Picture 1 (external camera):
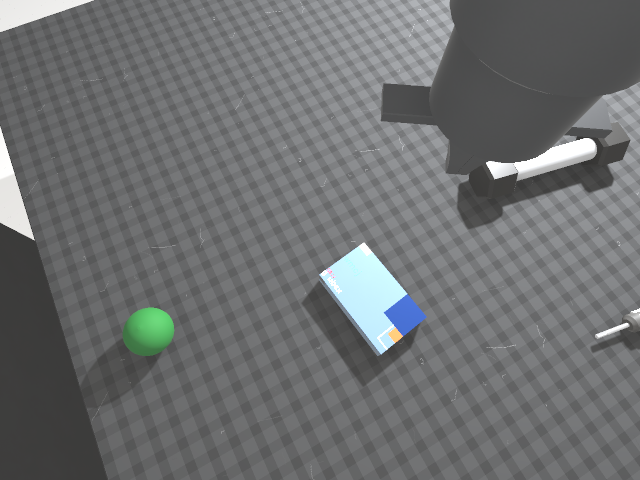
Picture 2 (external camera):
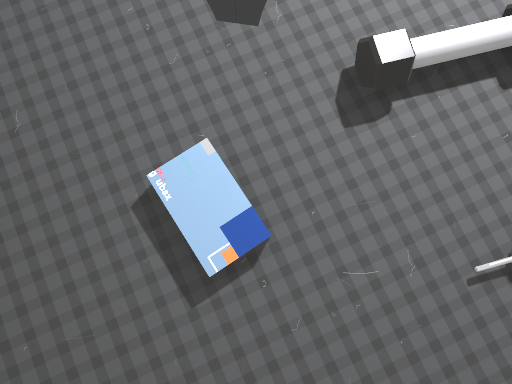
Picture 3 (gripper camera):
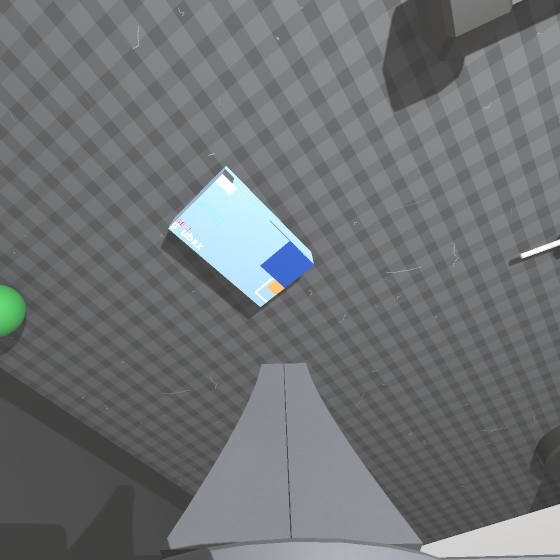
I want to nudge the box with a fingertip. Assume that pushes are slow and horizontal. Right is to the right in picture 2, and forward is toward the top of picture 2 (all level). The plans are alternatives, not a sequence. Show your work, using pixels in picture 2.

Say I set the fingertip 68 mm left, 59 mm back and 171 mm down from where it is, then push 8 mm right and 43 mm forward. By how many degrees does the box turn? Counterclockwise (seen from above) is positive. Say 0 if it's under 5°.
Center of mass: [210, 206]
Path: [161, 234] to [173, 180]
Looking along the push, its line passes 32 mm left of the center of mass.
Pushing on the left turns it clockwise.
Answer: -23

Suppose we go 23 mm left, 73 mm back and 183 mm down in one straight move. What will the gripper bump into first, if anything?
Path of the gripper's tip: [239, 12] to [220, 252]
Height above the table: 184 mm to 1 mm
After 178 mm, a finger hits the box at [213, 246].
Answer: The box

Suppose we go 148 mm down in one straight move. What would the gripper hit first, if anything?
Path of the gripper's tip: [239, 12] to [248, 153]
Height above the table: 184 mm to 37 mm
Nothing is in the way.
Answer: Nothing

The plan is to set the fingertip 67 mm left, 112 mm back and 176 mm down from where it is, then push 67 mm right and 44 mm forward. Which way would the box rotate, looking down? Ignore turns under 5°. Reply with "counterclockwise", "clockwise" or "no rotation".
Center of mass: [210, 206]
Path: [161, 304] to [248, 246]
Looking along the push, its line passes 43 mm right of the center of mass.
Pushing on the right turns it counterclockwise.
Answer: counterclockwise

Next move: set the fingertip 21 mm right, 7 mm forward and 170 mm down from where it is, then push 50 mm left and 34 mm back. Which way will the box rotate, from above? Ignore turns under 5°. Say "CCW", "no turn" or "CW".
Center of mass: [210, 206]
Path: [274, 151] to [211, 193]
Looking along the push, its line passes 8 mm right of the center of mass.
Pushing on the right turns it counterclockwise.
Answer: CCW

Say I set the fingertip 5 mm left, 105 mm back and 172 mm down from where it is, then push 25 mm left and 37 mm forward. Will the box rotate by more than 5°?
Center of mass: [210, 206]
Path: [242, 296] to [210, 246]
Looking along the push, its line passes 16 mm left of the center of mass.
Pushing on the left turns it clockwise.
Answer: Yes.
